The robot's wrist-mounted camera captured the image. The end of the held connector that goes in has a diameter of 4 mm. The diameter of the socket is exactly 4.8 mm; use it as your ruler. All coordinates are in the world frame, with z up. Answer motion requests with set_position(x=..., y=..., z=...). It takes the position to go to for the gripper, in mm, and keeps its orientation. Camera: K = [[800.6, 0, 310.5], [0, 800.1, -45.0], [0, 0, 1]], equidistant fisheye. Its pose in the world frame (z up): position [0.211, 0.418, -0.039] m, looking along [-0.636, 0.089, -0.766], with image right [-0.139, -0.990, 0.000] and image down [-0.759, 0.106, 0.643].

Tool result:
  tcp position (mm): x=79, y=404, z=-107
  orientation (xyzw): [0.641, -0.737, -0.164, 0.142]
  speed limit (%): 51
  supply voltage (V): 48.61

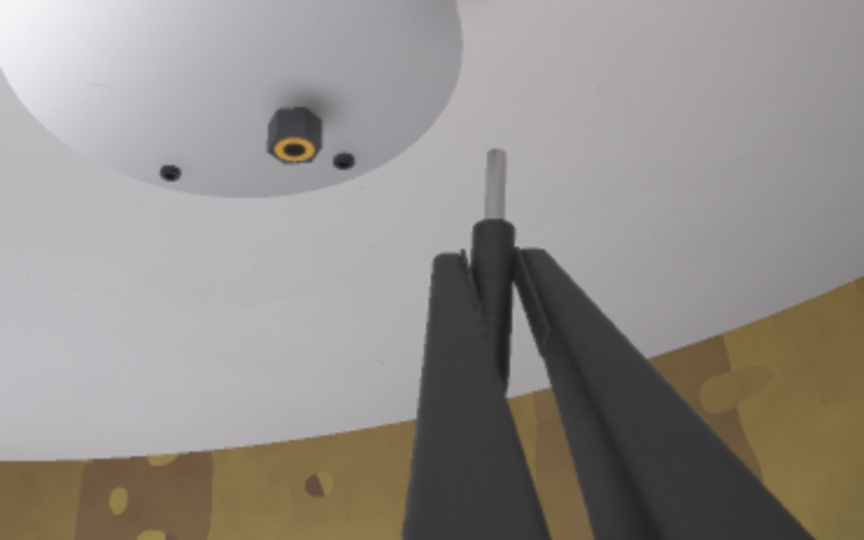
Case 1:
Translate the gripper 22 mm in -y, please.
set_position(x=79, y=382, z=-107)

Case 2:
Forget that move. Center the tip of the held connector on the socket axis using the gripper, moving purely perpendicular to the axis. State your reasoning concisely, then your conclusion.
Now at x=79, y=404, z=-107
Move by x=5, y=40, z=0
x: 79 + 5 = 84
y: 404 + 40 = 444
z: -107 + 0 = -107
Answer: set_position(x=84, y=444, z=-107)
